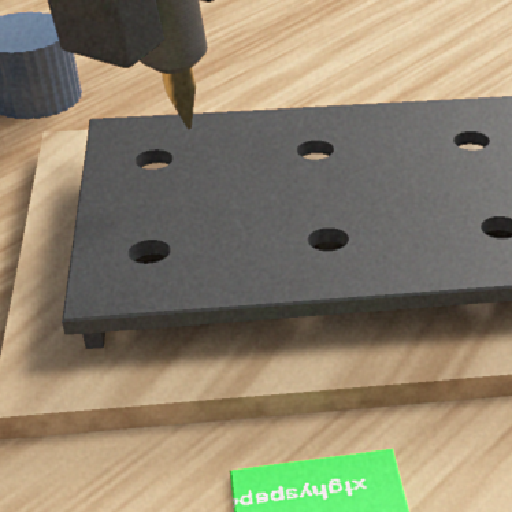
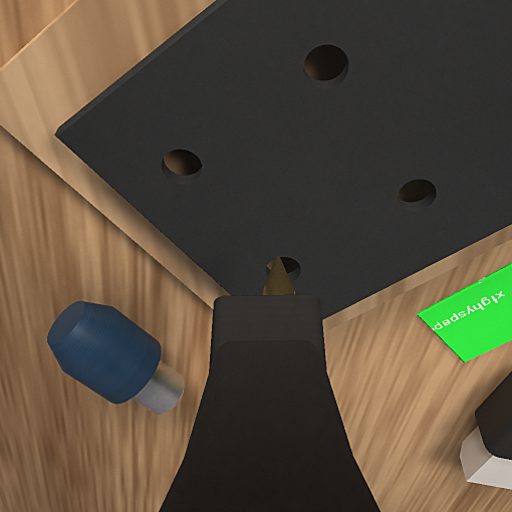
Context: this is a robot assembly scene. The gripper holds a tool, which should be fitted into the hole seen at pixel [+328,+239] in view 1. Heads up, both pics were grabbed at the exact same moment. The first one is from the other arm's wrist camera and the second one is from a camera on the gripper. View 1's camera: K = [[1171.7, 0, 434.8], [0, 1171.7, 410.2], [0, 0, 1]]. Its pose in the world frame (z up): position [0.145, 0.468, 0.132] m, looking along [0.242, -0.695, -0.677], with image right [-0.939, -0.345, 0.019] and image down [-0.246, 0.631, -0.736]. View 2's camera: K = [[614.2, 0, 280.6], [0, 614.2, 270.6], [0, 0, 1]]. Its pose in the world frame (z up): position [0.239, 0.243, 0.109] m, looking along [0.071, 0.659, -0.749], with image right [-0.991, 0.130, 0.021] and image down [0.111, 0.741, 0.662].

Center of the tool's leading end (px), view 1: (189,128)
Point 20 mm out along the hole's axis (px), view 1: (323,138)
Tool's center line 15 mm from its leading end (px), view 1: (172,50)
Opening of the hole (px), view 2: (416,195)
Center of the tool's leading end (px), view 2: (277,257)
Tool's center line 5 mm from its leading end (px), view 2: (278,279)
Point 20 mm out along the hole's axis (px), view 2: (439,265)
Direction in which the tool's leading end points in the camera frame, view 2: [-0.02, -0.74, 0.68]
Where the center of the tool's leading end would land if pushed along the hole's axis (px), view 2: (276,205)
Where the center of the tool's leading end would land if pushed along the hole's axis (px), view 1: (199,204)

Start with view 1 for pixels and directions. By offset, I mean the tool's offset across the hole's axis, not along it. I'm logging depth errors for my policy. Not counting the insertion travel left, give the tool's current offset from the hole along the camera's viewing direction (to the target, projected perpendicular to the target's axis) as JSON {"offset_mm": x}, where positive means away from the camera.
{"offset_mm": 14}

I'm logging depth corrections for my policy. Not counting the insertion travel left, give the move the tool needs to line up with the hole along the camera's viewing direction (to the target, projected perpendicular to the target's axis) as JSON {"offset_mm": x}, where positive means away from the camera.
{"offset_mm": -14}

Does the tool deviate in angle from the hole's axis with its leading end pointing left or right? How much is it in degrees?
Right, 4°

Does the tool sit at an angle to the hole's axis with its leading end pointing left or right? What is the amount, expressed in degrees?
Right, 4°

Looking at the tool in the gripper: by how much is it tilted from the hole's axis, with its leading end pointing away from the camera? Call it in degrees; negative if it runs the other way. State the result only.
5

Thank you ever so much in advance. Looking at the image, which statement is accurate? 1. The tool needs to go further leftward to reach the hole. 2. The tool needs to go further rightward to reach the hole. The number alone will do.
2

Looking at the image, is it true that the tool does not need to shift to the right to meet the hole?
No

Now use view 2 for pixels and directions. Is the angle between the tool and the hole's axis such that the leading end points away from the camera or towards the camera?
Towards

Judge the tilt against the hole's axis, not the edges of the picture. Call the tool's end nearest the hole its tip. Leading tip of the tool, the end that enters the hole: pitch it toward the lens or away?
Away
